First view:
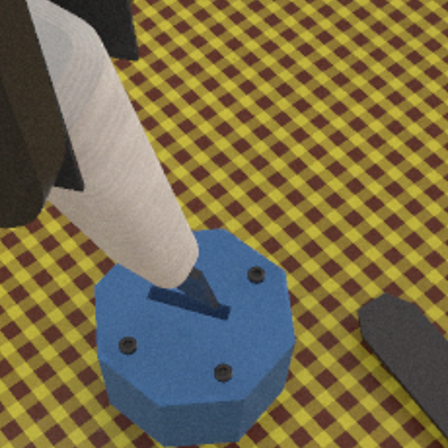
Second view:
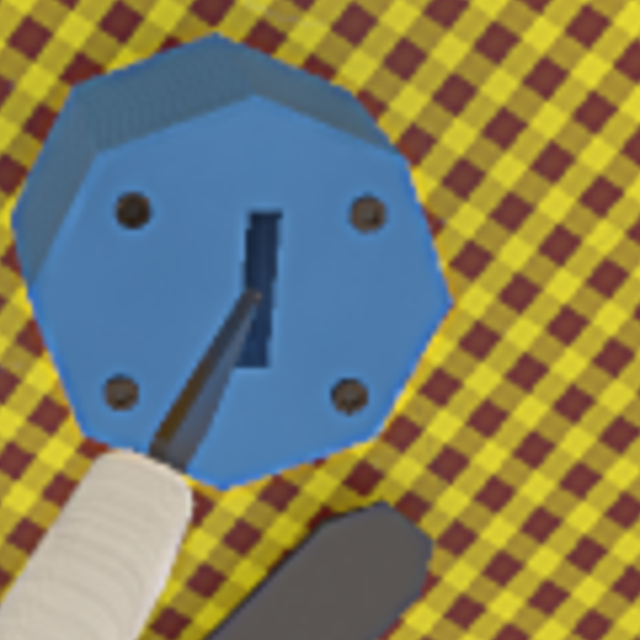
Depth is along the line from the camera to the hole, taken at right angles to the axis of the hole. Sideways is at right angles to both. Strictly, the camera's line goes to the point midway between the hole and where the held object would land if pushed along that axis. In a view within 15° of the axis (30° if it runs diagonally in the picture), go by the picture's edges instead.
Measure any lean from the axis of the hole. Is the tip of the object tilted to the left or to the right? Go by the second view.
The tip is tilted to the right.
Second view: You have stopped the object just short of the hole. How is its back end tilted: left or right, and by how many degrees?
Left, 21°
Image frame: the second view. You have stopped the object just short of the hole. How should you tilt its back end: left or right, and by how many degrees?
Right, 21°
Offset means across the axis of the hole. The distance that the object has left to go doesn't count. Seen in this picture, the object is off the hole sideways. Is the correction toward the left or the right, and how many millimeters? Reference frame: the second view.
Toward the right, 3.9 mm
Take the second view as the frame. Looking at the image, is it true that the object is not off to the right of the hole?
Yes
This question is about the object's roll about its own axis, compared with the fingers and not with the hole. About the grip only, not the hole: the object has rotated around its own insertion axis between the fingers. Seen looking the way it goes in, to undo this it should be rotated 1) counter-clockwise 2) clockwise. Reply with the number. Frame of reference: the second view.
1
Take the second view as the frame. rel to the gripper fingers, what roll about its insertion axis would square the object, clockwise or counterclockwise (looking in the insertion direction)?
counterclockwise
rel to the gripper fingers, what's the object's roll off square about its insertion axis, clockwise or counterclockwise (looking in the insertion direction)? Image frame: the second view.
clockwise
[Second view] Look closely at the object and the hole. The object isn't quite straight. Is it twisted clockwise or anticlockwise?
clockwise
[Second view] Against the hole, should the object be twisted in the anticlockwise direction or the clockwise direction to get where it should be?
anticlockwise
